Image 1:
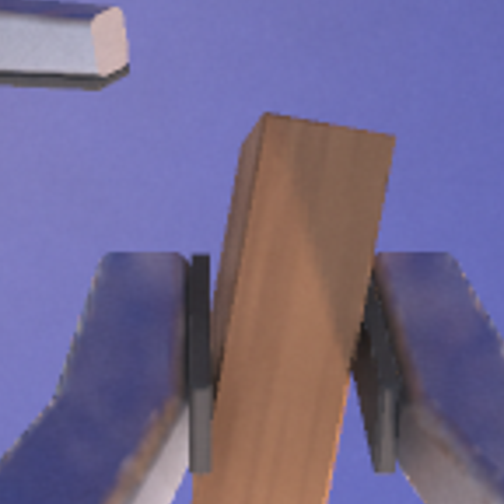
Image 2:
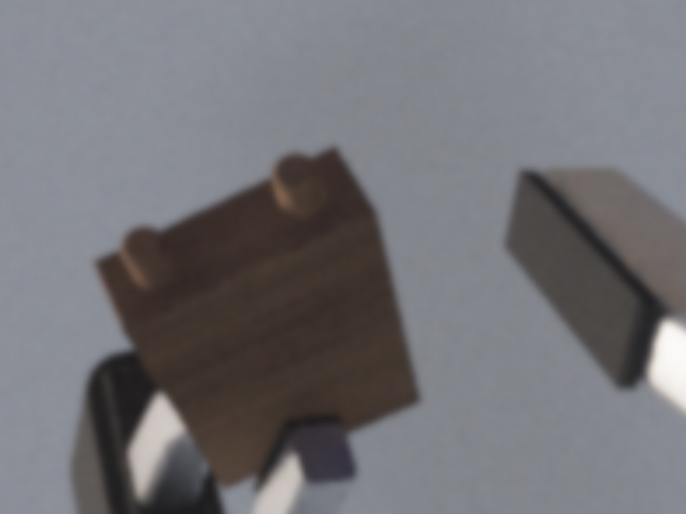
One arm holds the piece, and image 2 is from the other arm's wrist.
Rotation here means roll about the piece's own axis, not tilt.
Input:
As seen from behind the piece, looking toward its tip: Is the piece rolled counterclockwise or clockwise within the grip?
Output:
Clockwise
